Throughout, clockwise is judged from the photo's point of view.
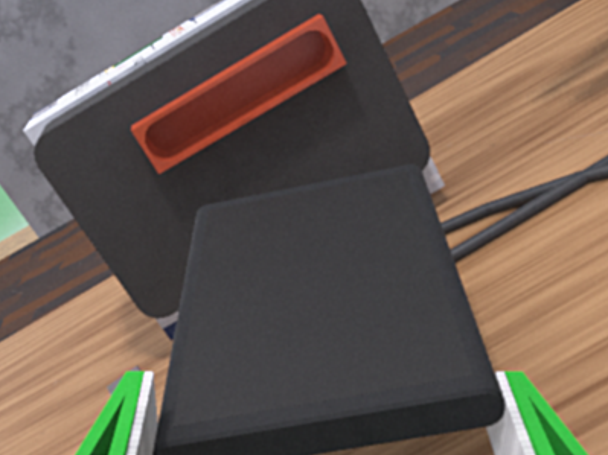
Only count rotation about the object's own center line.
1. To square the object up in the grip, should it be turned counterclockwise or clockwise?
Clockwise
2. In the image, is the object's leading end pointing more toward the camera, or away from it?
Away
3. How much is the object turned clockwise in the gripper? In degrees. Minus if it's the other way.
-12
